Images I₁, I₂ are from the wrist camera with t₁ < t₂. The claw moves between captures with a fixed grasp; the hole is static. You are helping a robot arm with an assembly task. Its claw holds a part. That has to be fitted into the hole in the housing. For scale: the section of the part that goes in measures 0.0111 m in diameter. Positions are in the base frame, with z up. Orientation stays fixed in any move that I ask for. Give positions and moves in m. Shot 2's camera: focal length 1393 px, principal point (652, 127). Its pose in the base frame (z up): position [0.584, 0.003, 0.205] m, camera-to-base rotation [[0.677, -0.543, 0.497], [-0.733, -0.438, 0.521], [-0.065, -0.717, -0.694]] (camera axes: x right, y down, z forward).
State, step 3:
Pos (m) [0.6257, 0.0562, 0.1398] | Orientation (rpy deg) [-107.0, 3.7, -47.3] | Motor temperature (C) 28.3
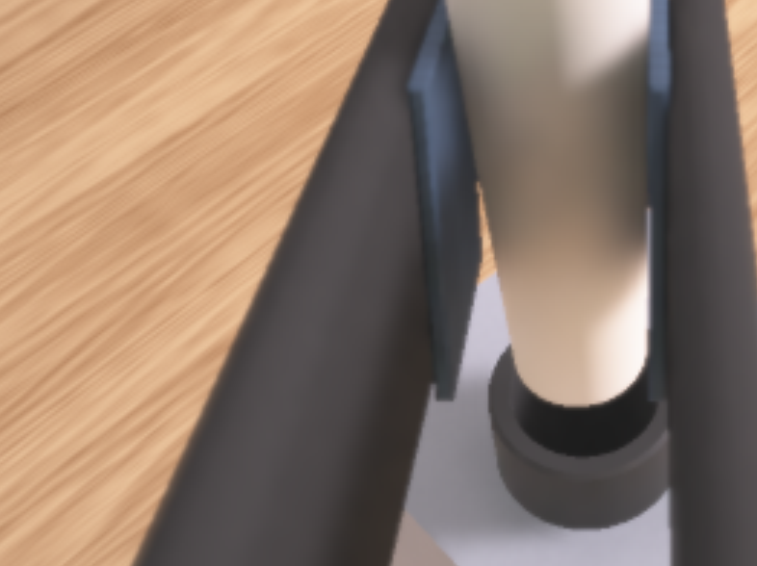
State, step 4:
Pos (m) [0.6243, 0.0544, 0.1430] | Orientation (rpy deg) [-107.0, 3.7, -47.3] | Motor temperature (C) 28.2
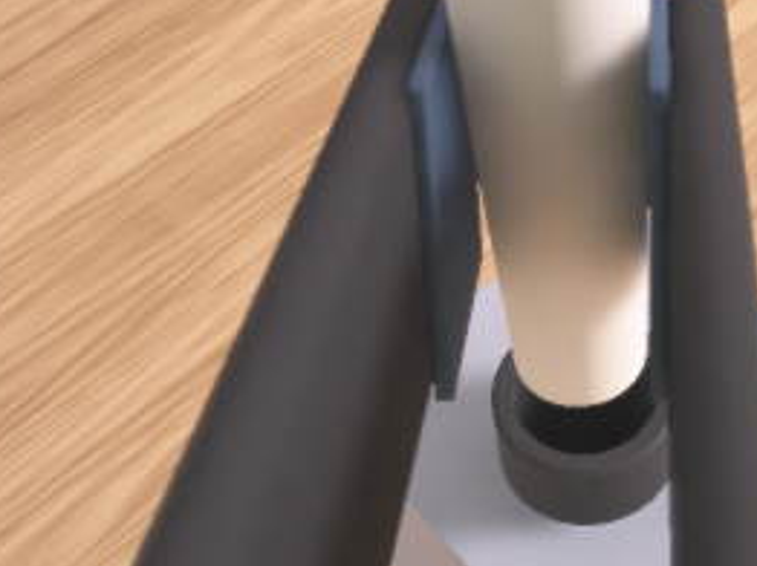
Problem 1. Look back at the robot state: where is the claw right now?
[0.6243, 0.0544, 0.1430]
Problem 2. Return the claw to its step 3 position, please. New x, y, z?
[0.6257, 0.0562, 0.1398]
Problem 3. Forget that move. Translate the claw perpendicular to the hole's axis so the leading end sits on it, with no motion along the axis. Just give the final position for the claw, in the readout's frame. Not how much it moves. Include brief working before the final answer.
Now at [0.6243, 0.0544, 0.1430]
Move by [0.0019, 0.0018, 0.0002]
x: 0.6243 + 0.0019 = 0.6262
y: 0.0544 + 0.0018 = 0.0562
z: 0.1430 + 0.0002 = 0.1432
Answer: [0.6262, 0.0562, 0.1432]
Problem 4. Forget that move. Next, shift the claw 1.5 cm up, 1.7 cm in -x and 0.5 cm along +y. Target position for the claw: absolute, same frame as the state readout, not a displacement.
[0.6073, 0.0594, 0.1580]
